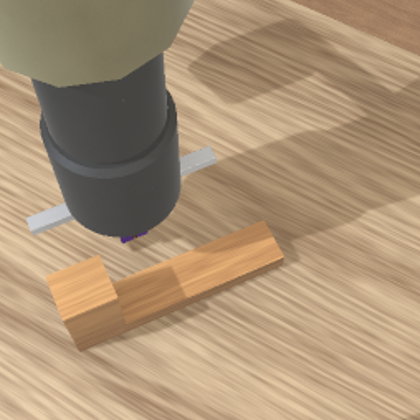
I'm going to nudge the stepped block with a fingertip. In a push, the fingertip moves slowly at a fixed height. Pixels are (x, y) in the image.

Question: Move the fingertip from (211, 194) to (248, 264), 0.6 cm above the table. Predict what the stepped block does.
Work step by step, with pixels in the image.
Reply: In the image, it goes mostly down.
The center of mass is at (137, 291). Projected to the push's height, it's at (139, 298).
The push's line passes right of the center of mass.
Pushing down, right of the center of mass, turns it clockwise.
Answer: It slides, and turns clockwise by about 20° (seen from above).
